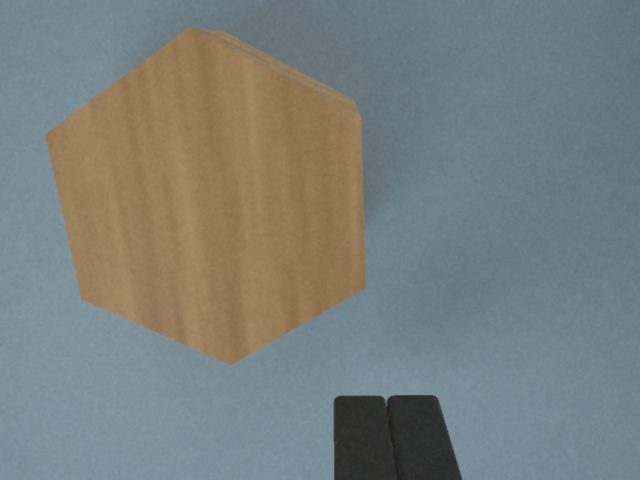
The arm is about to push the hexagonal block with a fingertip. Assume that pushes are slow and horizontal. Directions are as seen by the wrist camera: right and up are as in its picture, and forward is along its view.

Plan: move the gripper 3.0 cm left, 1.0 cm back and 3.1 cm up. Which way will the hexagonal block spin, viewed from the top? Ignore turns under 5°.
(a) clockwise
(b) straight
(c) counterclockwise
a

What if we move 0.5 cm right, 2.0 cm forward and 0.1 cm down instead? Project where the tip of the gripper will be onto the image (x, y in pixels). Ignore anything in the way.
[393, 406]
